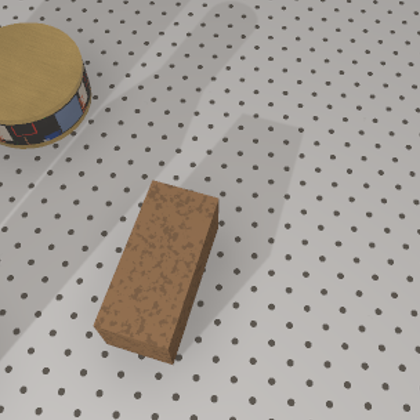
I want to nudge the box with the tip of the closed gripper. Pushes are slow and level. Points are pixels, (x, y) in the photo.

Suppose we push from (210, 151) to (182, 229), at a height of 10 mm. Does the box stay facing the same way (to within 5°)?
Yes.
